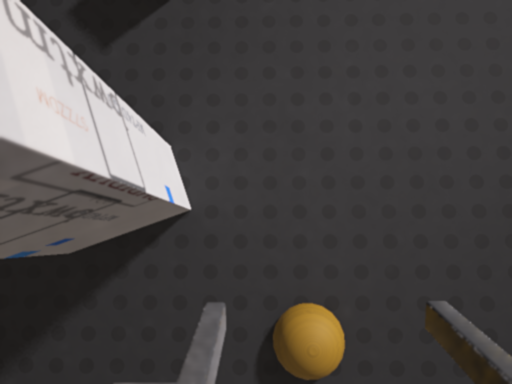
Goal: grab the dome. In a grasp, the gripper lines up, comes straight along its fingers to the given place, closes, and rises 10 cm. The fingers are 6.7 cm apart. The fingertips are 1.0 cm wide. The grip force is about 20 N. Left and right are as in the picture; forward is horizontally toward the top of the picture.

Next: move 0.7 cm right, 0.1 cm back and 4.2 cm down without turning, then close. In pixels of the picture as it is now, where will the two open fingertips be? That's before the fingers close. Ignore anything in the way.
[251, 297] and [398, 296]

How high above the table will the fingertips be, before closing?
1.6 cm

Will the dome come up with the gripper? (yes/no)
no

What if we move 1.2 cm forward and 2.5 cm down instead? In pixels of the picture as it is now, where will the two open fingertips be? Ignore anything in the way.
[233, 273] and [394, 272]
